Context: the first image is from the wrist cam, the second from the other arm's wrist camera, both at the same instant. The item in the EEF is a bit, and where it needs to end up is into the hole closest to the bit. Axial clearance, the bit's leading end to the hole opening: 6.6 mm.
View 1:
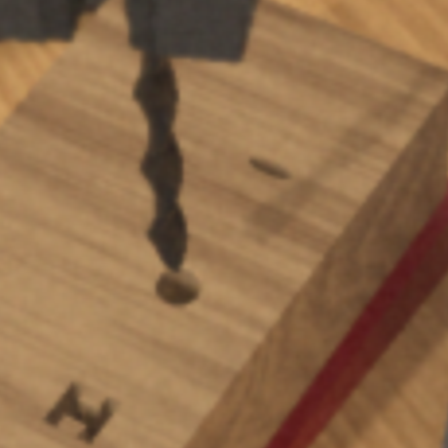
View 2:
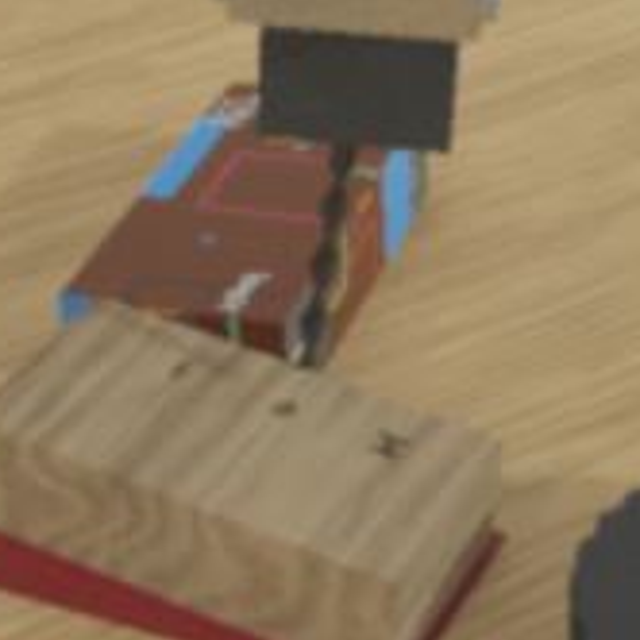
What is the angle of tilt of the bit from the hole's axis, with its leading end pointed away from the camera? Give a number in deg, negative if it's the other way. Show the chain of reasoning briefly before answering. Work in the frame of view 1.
If it were straight, the bit would be seen about 40° from end-on
It's seen about 36° from end-on
Its back end leans 40 - 36 = 4° closer to the camera, so its leading end points farther from the camera
Answer: +4
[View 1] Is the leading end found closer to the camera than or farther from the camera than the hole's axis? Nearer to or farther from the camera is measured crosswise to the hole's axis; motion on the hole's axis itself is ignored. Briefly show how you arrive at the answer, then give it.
View 1: leading end at (168, 256), hole at (179, 286)
View 2: leading end at (304, 365), hole at (281, 406)
Let g be the gap along the axis, d the offset away from view 1's camera, and s the offset to the right in view 1
s ≈ -0.6 mm
In view 1 it looks 2.4 mm out along the axis: 0.63 g + 0.78 d = 2.4
In view 2 it looks 5.3 mm out along the axis: 0.81 g - 0.13 d + 0.57 s = 5.3
Solving: g = 6.6 mm, d = -2.3 mm
Answer: closer
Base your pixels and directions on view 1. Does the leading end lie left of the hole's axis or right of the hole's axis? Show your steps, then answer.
Leading end at (168, 256), hole at (179, 286)
Gap along the axis ≈ 6.6 mm
Pushed straight in, it lands at (173, 308)
Its miss has a component of 7.8 px left
Scale that way ≈ 12.03 px/mm
Offset = 7.8 / 12.03 = 0.6 mm
Answer: left
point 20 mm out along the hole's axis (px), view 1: (165, 115)
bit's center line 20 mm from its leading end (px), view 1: (154, 89)
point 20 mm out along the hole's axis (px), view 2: (293, 272)
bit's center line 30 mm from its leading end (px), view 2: (342, 157)
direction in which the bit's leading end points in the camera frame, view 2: [-0.12, 0.89, 0.44]
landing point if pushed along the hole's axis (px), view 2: (300, 408)
